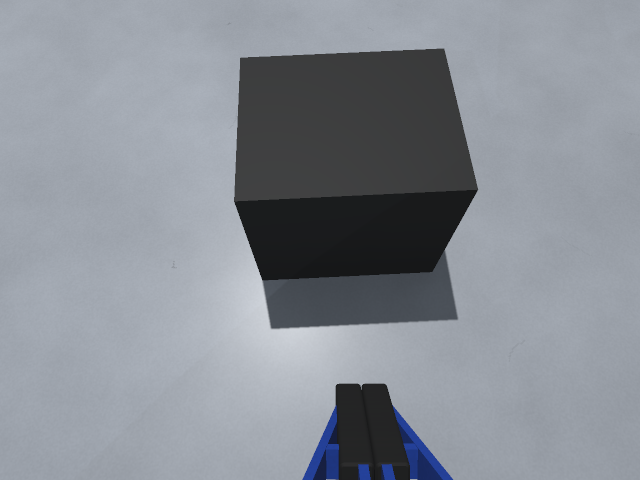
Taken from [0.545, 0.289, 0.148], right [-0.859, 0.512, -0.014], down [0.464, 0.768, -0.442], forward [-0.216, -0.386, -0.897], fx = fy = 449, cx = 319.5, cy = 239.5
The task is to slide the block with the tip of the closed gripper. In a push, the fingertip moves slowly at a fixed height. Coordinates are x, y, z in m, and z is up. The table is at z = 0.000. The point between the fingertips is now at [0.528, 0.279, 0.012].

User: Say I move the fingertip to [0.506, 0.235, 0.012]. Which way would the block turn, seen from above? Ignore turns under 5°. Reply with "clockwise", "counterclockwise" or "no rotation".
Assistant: no rotation

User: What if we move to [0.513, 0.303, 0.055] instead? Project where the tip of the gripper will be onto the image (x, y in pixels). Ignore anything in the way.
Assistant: [510, 435]

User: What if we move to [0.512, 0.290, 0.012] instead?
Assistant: [429, 399]

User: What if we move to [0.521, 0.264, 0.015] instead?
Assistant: [354, 337]
